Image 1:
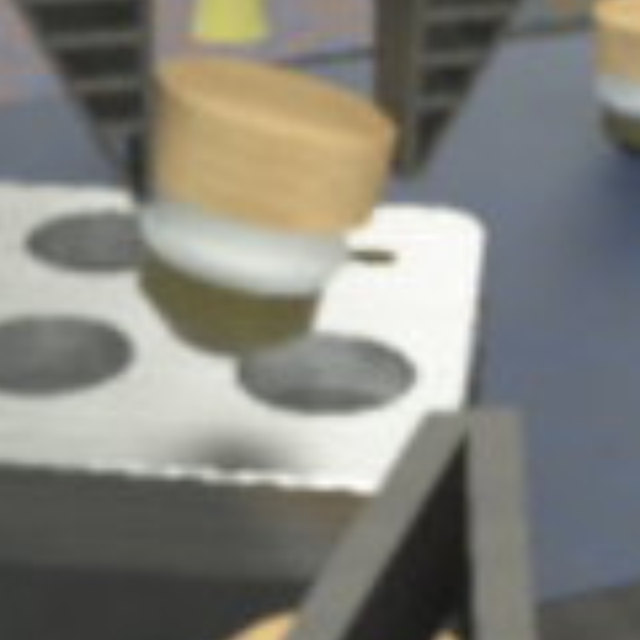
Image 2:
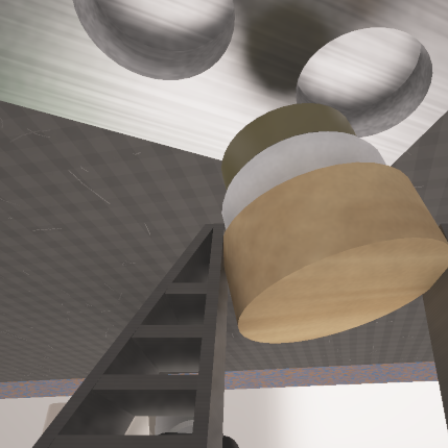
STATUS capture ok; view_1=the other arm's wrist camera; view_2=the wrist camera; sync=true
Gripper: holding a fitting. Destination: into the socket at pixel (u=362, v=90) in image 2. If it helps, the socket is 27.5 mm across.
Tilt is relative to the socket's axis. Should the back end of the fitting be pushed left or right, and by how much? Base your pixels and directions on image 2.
Left, 14.2°
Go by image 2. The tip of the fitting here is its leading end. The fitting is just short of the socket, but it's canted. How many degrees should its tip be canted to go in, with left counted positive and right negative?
-14.2°
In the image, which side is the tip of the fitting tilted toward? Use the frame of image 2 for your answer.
Left
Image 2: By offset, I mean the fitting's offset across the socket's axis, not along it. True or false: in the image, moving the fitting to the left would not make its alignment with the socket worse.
False
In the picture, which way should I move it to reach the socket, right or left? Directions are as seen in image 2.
right
